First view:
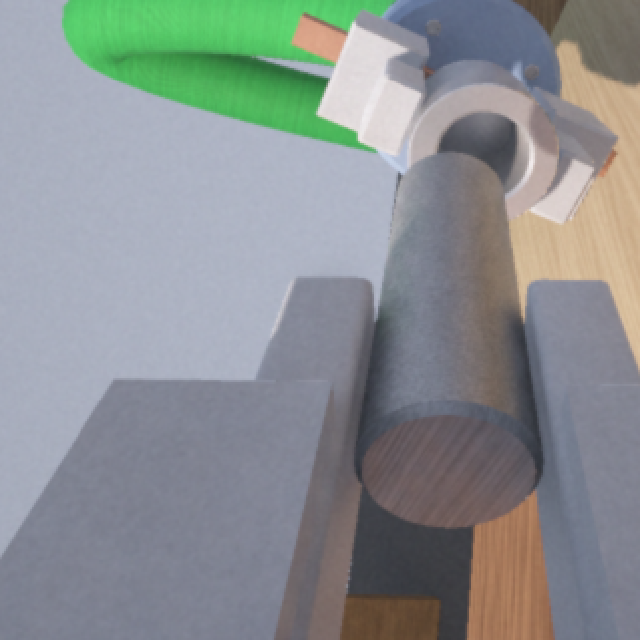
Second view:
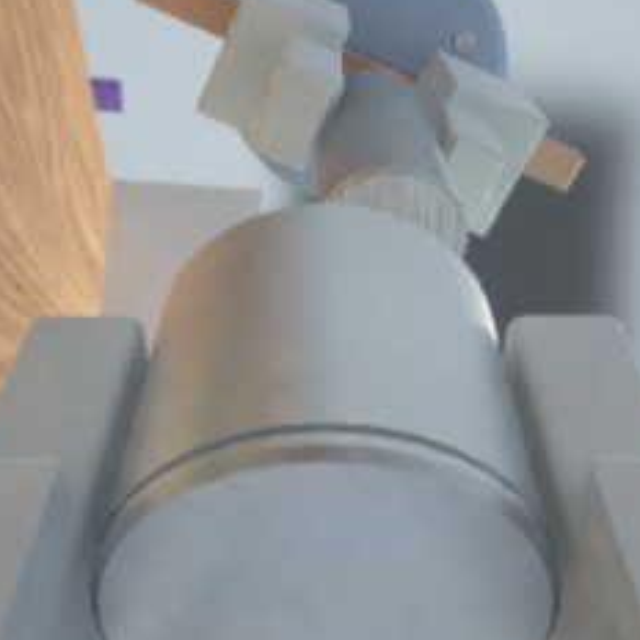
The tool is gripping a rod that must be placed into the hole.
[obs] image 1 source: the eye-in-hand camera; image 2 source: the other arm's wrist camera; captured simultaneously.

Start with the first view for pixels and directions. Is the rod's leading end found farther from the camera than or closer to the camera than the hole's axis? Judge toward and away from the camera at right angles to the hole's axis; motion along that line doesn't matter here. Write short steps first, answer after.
The first view: leading end at [450, 198], hole at [483, 158]
The second view: leading end at [391, 239], hole at [325, 342]
Let g be the gap along the axis, d the offset away from the first view's camera, and s the offset to the right in the first view
s ≈ -8.7 mm
In the first view it looks 4.9 mm out along the axis: 0.35 g + 0.93 d + 0.08 s = 4.9
In the second view it looks 13.4 mm out along the axis: 0.65 g - 0.6 d + 0.48 s = 13.4
Solving: g = 24.2 mm, d = -3.1 mm
=> closer
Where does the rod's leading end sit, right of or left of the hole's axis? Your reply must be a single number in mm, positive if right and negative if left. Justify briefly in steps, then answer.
Leading end at [450, 198], hole at [483, 158]
Gap along the axis ≈ 24.2 mm
Pushed straight in, it lands at [443, 155]
Its miss has a component of 38.4 px left
Scale that way ≈ 4.42 px/mm
Offset = 38.4 / 4.42 = 8.7 mm
=> -8.7
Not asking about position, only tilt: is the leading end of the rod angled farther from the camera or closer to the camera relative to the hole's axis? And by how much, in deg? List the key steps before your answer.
Leading end at [450, 198]
50 mm back along its center line: [448, 421]
If it were straight, that would be at [479, 376]
The difference has a component of 40.3 px farther from the camera
At about 7.12 px/mm, that's 40.3 / 7.12 = 5.7 mm
Its rear end leans asin(5.7 / 50) = 7° that way, so its leading end points closer to the camera
=> 7° closer
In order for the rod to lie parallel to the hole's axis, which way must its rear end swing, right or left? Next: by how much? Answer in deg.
6° right
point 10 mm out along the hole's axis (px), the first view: [489, 174]
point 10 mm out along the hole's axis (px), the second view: [325, 285]
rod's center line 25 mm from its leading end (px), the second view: [381, 173]
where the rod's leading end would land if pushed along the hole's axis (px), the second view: [407, 364]
